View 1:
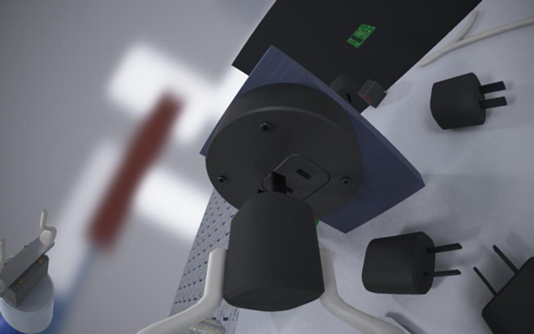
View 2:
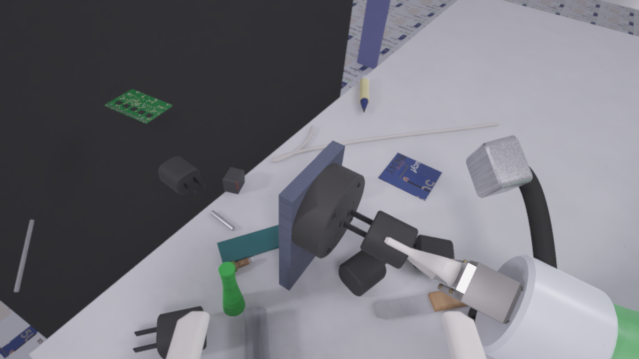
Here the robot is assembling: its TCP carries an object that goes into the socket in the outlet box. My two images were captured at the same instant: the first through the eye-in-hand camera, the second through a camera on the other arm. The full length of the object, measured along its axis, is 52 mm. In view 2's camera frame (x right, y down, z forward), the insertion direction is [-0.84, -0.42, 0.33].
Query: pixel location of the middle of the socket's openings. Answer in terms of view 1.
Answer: (294, 181)
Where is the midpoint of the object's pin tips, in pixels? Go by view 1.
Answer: (270, 183)
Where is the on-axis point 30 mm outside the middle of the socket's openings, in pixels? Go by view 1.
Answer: (290, 239)
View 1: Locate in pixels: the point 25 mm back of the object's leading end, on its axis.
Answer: (271, 231)
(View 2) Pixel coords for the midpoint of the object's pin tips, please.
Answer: (347, 217)
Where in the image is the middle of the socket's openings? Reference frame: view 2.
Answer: (344, 219)
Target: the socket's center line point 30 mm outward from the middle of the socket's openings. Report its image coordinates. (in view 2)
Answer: (377, 237)
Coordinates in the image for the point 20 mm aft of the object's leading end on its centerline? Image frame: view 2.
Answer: (370, 229)
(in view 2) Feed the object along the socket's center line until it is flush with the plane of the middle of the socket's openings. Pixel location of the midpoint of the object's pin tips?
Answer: (342, 215)
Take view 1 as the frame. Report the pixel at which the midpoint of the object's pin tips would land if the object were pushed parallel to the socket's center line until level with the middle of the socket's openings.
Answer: (271, 177)
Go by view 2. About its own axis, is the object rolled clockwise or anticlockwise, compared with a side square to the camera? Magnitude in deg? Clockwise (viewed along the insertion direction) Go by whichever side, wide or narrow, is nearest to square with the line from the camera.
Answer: 33 degrees clockwise
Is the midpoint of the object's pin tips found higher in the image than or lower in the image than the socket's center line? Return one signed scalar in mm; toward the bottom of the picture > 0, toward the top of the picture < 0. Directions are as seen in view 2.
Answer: -2.2
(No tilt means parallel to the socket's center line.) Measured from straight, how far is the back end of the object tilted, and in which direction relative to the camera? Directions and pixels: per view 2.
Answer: 8°, away from the camera
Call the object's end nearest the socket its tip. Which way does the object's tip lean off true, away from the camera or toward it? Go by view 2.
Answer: Toward
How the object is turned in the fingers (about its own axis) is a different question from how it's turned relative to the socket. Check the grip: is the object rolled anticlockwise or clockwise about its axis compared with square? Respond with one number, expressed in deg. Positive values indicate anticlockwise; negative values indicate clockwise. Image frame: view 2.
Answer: -30
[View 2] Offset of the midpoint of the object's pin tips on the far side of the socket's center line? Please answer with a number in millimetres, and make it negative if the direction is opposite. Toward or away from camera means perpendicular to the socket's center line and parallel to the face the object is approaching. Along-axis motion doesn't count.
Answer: -10.6
